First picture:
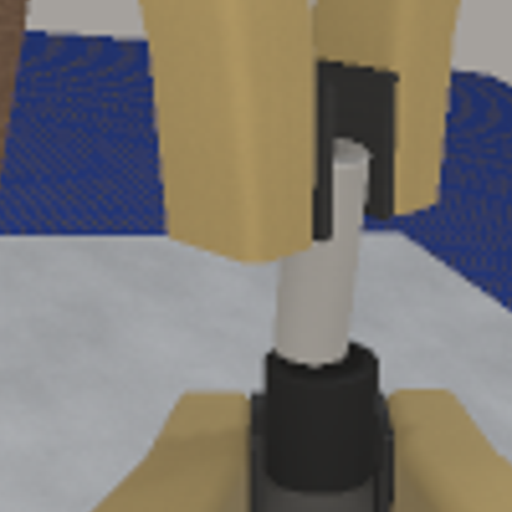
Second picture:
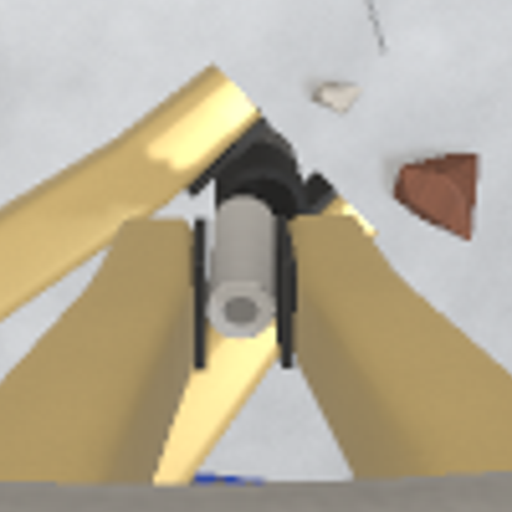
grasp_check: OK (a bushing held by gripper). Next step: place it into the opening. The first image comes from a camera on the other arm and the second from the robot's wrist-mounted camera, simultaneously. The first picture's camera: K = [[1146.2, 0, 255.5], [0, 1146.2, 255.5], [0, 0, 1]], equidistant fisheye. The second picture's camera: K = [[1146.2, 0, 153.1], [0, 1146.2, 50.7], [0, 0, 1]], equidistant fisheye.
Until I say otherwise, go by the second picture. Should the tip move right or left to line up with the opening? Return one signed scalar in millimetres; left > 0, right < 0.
-2.6

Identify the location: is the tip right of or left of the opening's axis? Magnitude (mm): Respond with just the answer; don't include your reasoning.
left, 2.6 mm

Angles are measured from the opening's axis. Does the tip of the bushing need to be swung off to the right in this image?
No.

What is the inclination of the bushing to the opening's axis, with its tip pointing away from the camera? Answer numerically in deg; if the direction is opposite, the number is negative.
-8

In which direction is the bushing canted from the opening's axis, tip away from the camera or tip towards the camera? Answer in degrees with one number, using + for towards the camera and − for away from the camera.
8
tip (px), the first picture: [310, 344]
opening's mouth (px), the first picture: [320, 357]
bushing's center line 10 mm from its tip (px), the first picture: [318, 260]
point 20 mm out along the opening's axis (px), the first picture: [322, 179]
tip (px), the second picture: [243, 223]
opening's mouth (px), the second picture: [262, 212]
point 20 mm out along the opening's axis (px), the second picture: [269, 265]
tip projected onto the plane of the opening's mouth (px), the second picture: [243, 217]
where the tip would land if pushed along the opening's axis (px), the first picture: [310, 366]

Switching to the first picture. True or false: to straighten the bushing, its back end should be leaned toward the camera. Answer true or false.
false

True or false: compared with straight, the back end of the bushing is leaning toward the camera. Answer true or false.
true
